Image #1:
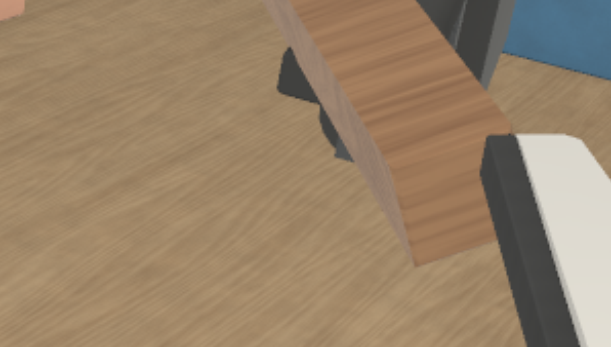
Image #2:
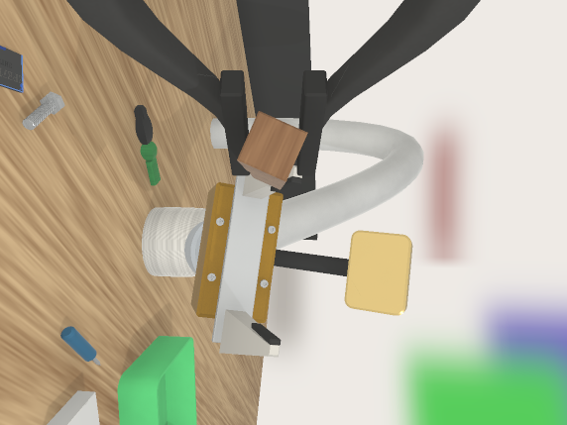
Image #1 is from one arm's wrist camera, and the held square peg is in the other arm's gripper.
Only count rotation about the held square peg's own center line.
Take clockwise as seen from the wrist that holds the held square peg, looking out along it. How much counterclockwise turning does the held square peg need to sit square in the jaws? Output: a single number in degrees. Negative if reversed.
24
